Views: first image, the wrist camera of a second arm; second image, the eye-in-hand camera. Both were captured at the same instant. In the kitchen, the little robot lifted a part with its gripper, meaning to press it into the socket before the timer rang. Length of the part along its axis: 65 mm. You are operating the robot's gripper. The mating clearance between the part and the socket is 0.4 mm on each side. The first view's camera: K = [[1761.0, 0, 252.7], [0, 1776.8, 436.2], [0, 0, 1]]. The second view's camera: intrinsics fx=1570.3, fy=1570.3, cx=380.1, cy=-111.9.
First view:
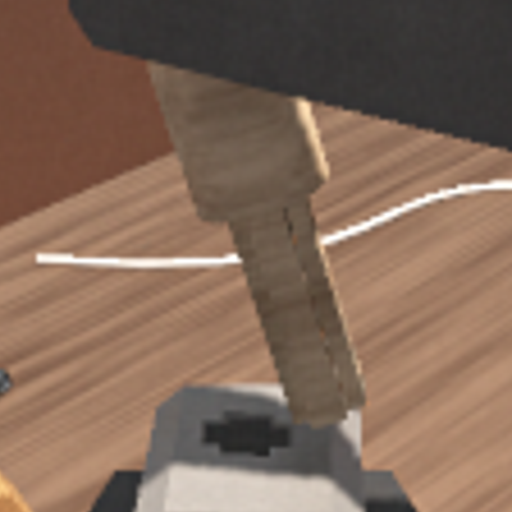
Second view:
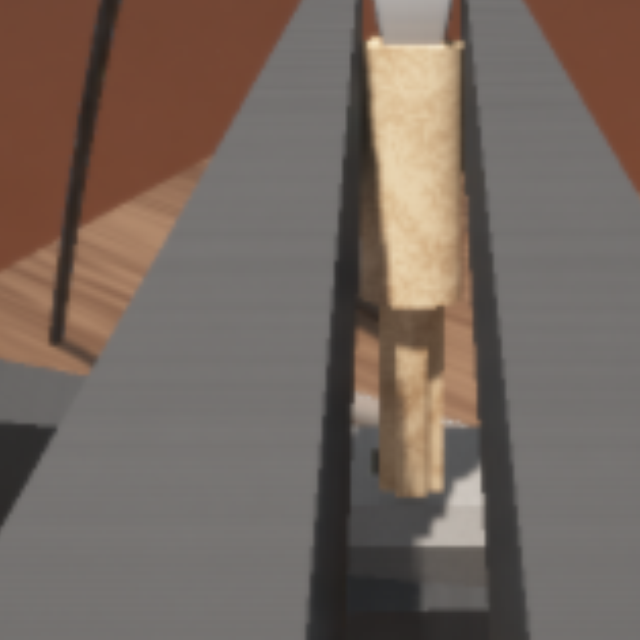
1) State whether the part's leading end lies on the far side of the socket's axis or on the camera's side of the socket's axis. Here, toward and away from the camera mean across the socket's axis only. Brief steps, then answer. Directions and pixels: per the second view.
The second view: tip at (410, 486), socket at (407, 461)
The first view: tip at (330, 407), socket at (247, 433)
Let g be the gap along the axis, d the offset away from the second view's camera, and s the offset to the right in the second view
s ≈ 0.3 mm
In the second view it looks -1.9 mm out along the axis: 0.8 g + 0.6 d = -1.9
In the first view it looks 5.7 mm across the axis (right is positive): -1.0 d + 0.04 s = 5.7
Solving: g = 1.9 mm, d = -5.7 mm
So: camera's side
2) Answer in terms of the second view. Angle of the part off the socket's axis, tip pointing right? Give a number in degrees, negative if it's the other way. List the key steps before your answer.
Tip at (410, 486)
30 mm back along its center line: (412, 126)
If it were straight, that would be at (409, 159)
The difference has a component of 3.9 px right
At about 12.42 px/mm, that's 3.9 / 12.42 = 0.3 mm
Its tail end leans asin(0.3 / 30) = 1° that way, so its tip points left
So: -1
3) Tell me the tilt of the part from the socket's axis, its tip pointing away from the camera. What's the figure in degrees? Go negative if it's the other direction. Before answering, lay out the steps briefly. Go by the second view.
If it were straight, the part would be seen about 52° from end-on
It's seen about 69° from end-on
Its tail end leans 69 - 52 = 17° away from the camera, so its tip points towards the camera
So: -17
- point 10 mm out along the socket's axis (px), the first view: (247, 298)
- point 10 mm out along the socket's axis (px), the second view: (406, 361)
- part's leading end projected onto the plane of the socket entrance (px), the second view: (411, 505)
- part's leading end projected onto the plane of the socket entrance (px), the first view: (330, 432)
